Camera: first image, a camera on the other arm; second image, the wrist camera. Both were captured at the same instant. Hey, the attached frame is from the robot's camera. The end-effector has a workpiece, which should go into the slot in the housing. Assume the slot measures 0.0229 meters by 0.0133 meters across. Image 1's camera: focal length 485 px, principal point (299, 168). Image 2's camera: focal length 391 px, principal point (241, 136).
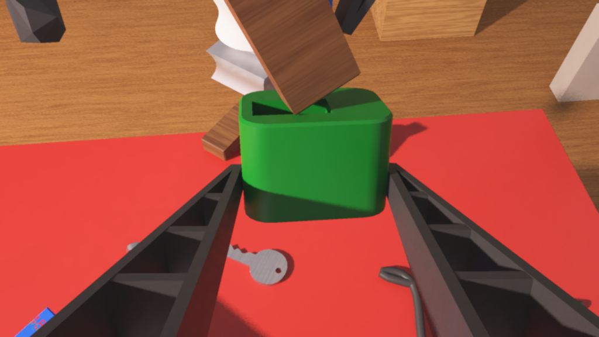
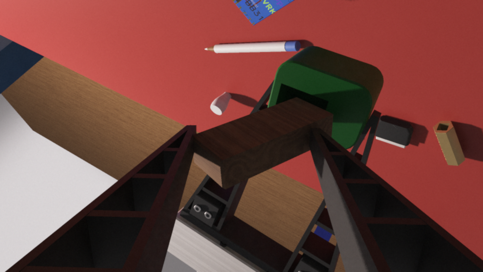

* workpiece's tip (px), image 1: (320, 88)
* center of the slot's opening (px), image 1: (290, 106)
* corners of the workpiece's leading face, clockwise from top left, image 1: (285, 100), (342, 64), (358, 75), (297, 114)
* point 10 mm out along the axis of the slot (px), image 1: (290, 73)
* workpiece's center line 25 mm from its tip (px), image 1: (282, 13)
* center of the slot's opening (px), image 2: (300, 105)
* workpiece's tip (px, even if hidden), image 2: (314, 117)
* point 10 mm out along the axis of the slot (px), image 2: (293, 112)
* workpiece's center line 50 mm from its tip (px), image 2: (217, 157)
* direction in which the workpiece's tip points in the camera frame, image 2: [0.82, -0.32, 0.48]
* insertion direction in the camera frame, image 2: [0.45, -0.40, 0.80]
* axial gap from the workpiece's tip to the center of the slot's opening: 5.4 mm
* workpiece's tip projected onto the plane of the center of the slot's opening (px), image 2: (318, 113)
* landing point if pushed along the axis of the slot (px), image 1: (320, 106)
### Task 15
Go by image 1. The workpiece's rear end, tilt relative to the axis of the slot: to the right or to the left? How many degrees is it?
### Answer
left, 25°
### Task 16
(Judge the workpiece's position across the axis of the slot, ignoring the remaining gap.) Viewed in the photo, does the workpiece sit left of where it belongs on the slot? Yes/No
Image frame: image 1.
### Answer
No
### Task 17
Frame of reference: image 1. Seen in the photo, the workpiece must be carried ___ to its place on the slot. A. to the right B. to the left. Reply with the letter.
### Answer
B
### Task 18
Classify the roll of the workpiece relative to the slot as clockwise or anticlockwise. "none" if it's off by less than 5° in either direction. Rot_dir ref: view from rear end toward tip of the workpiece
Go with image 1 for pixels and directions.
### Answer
anticlockwise
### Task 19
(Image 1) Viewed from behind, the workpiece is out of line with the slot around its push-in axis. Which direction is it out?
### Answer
Counterclockwise
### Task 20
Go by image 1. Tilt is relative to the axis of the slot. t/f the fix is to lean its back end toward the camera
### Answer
false
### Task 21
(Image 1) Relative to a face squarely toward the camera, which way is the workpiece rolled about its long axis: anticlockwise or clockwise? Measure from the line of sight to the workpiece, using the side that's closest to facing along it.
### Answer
anticlockwise
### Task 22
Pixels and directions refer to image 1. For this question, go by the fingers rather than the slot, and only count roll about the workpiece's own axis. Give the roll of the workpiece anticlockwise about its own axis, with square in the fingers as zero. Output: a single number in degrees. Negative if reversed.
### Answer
6
